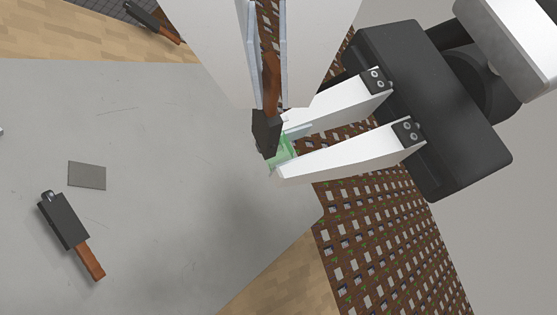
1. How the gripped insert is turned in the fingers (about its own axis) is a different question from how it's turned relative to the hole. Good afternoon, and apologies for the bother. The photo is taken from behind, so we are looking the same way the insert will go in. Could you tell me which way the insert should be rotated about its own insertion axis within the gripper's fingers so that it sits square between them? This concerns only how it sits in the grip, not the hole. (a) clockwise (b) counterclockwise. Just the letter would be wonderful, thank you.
a

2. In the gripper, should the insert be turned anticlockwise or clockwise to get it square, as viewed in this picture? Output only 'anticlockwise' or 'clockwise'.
clockwise

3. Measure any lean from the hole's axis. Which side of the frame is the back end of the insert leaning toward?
Right

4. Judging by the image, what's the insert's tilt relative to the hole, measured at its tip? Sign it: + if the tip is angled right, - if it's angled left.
-8°

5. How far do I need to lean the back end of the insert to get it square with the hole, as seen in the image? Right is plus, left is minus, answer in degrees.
-8°

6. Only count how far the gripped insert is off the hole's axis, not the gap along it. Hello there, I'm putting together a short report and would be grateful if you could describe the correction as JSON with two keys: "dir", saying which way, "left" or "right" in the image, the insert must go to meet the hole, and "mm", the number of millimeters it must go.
{"dir": "right", "mm": 7}

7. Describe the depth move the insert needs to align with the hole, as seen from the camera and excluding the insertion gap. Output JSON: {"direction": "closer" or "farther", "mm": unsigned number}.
{"direction": "farther", "mm": 3}
